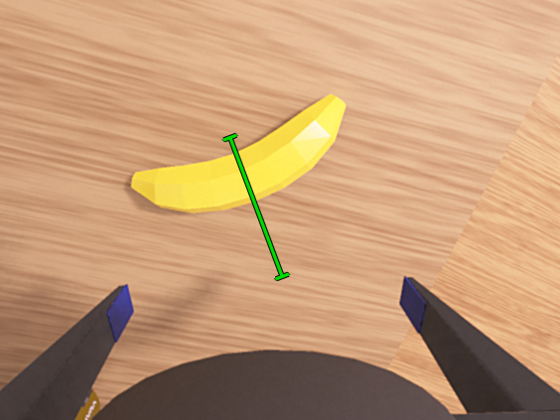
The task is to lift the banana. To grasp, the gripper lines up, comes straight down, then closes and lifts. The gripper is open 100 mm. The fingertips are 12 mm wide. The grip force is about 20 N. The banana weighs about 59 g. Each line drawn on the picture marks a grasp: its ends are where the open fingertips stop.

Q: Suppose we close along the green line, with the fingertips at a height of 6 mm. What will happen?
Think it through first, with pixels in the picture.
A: Open fingertips: (230, 137) and (282, 276)
Way in: clear.
The fingers overlap it by 20 mm from their tips.
Width at the pads: 30 mm
Once gripped, the pads press on it head-on.
Weight: about 59 g
Center of mass: (241, 170), 5 mm horizontally from the middle of where it's gripped
The pads can hold that.
Answer: It's held firmly, and lifts cleanly.
